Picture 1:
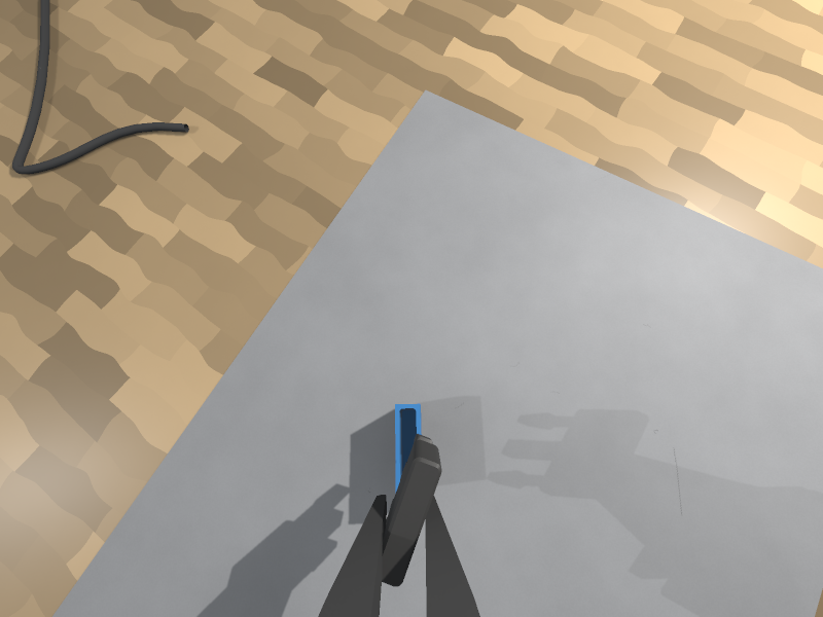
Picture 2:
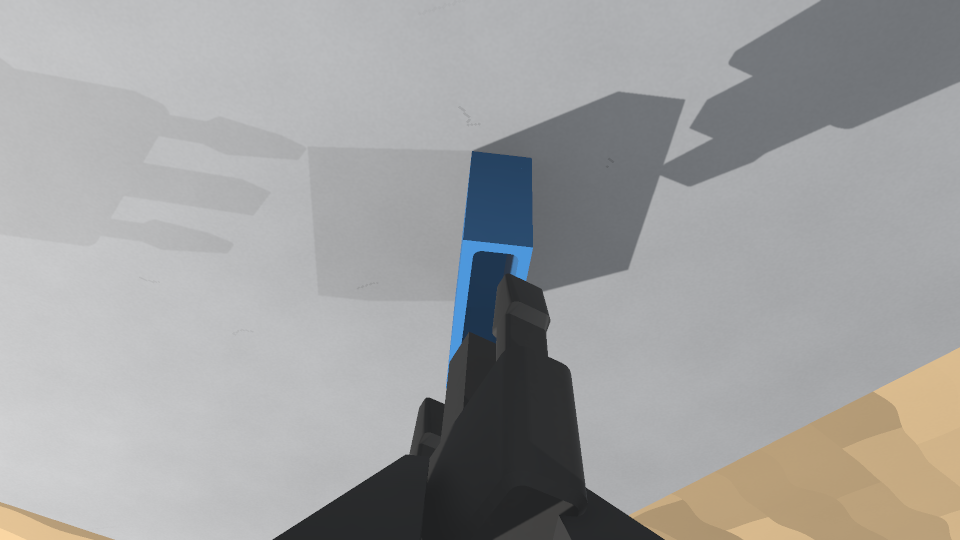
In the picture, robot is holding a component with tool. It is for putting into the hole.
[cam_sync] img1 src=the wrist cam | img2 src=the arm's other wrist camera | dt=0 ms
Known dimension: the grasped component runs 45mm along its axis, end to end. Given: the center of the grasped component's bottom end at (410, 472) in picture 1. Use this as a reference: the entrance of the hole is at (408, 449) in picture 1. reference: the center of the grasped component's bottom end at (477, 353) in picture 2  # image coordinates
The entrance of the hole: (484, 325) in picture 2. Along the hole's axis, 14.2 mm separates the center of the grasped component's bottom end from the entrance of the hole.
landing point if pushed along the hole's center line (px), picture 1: (412, 468)
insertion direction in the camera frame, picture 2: [0.04, -0.67, 0.74]
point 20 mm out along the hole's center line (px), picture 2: (480, 412)

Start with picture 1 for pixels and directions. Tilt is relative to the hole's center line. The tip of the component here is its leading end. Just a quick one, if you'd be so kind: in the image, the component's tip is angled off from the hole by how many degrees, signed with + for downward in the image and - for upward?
-12°

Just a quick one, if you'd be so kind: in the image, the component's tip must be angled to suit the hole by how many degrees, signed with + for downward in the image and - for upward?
+12°
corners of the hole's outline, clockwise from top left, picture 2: (473, 250), (519, 255), (494, 387), (456, 383)

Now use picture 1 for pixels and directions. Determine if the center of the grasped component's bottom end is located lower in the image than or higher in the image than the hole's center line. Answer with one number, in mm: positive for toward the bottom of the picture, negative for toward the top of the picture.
8.2

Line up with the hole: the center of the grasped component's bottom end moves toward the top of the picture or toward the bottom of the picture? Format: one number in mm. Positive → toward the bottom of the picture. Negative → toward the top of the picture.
-8.2
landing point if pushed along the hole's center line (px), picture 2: (481, 293)

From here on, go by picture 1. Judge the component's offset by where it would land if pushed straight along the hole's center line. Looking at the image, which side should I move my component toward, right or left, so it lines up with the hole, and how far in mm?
Left, 1.7 mm

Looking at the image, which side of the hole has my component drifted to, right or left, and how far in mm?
Right, 1.7 mm

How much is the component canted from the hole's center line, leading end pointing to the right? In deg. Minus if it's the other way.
-1
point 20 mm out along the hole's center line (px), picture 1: (406, 452)

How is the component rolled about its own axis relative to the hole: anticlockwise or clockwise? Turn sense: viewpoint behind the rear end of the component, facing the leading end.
clockwise

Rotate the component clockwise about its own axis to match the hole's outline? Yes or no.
no

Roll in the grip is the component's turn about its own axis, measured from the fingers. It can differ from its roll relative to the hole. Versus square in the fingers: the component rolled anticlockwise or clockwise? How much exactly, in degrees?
clockwise, 22°
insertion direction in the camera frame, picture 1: [0.03, 0.27, 0.96]

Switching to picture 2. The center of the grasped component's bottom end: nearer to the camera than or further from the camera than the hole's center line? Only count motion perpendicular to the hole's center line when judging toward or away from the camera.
nearer

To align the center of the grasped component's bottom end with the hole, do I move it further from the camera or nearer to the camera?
further
